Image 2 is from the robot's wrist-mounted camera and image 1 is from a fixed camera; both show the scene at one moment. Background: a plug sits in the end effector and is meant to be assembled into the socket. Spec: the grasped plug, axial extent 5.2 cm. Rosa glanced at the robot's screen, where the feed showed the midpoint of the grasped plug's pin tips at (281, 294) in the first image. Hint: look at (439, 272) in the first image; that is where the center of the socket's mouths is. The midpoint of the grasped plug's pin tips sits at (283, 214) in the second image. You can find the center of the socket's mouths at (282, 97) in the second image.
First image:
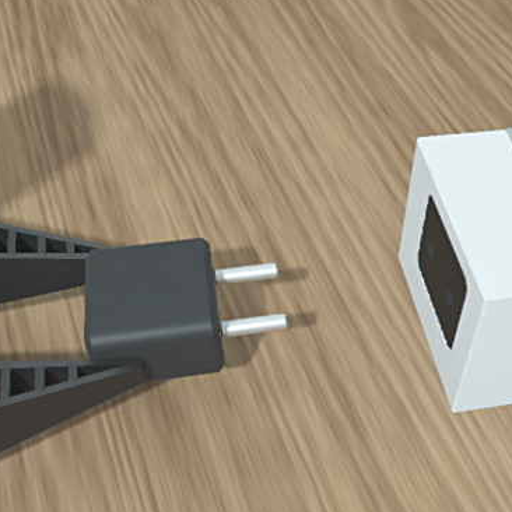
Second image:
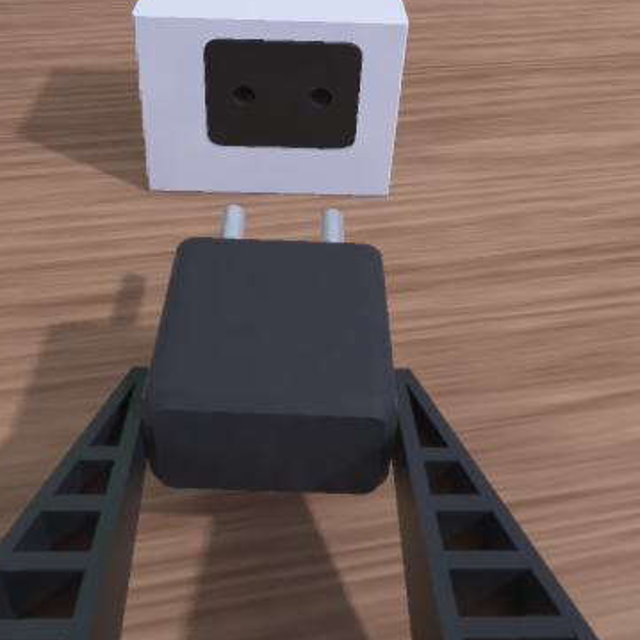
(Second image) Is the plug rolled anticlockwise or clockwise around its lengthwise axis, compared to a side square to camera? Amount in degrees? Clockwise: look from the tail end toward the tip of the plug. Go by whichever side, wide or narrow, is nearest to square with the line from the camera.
Anticlockwise, 2 deg

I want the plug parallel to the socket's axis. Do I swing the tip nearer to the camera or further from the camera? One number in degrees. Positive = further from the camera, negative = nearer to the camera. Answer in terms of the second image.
2

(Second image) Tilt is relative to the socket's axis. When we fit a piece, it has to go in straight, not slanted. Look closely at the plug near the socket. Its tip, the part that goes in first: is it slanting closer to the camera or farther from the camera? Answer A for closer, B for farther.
A

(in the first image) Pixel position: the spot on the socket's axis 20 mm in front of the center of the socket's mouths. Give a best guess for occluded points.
(372, 280)

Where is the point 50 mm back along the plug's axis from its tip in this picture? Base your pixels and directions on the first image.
(98, 318)

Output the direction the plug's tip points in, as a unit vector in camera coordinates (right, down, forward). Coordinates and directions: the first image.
[0.98, -0.13, 0.13]

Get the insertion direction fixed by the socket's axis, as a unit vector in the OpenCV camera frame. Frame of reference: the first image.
[0.98, -0.12, 0.18]

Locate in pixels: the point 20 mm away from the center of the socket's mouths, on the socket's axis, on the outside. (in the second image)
(280, 140)

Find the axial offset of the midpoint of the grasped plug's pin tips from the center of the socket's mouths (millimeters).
46 mm

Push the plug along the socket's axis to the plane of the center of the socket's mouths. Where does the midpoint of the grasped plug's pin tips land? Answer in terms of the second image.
(285, 99)

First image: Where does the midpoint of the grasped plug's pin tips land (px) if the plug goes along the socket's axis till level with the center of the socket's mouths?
(440, 275)

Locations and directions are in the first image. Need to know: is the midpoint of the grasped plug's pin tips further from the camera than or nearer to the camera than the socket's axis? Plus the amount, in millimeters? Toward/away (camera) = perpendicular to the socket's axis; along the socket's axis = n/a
0 mm

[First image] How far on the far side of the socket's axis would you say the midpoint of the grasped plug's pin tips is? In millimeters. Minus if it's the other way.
0
